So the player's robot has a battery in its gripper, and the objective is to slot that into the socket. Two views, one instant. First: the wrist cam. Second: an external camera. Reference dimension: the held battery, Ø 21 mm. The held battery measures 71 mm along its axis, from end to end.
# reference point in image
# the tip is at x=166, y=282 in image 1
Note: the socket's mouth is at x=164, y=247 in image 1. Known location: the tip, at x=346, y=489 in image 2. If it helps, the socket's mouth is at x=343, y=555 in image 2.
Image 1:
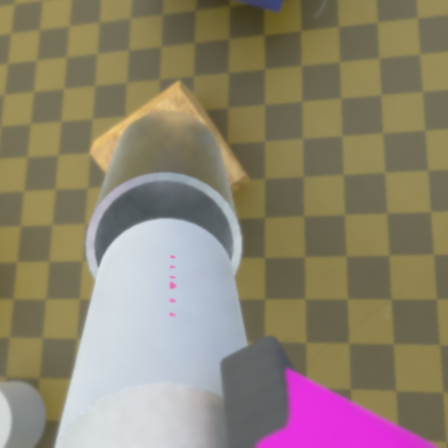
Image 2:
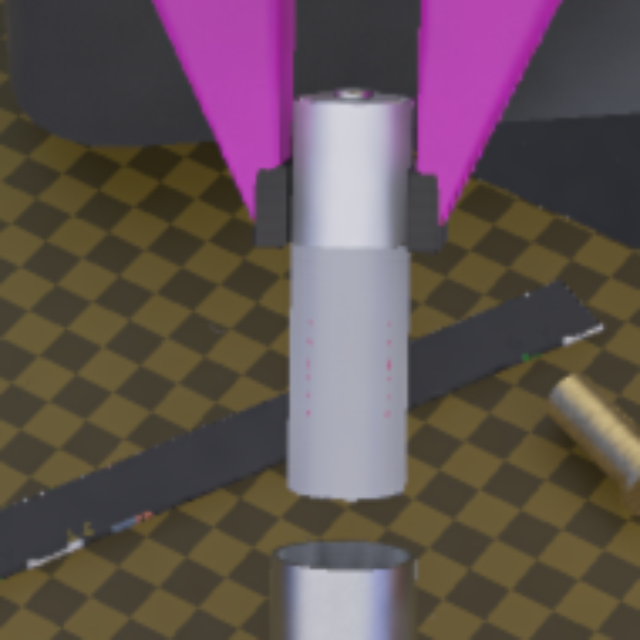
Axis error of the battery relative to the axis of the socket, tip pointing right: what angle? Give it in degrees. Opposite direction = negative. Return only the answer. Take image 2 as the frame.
0
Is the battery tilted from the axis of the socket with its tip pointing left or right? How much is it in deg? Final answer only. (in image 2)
0°
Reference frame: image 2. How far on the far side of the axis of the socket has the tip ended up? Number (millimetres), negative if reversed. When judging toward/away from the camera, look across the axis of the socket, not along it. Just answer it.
1
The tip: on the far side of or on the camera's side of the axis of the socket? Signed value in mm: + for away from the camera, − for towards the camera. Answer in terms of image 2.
1
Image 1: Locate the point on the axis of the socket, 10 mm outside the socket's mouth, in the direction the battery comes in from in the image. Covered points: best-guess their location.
x=163, y=271
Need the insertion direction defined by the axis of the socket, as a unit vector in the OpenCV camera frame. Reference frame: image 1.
[-0.04, -0.22, 0.97]
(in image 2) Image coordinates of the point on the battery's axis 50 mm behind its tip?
x=351, y=211
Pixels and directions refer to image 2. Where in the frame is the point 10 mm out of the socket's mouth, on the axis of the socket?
x=345, y=500
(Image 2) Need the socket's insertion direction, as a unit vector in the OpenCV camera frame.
[-0.01, 0.97, 0.23]
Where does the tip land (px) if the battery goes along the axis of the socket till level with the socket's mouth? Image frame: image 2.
x=344, y=553
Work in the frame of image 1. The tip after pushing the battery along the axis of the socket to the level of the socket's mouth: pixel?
x=167, y=252
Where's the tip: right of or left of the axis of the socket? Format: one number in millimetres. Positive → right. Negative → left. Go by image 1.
1
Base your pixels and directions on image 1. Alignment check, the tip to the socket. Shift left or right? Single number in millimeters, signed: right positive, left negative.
-1
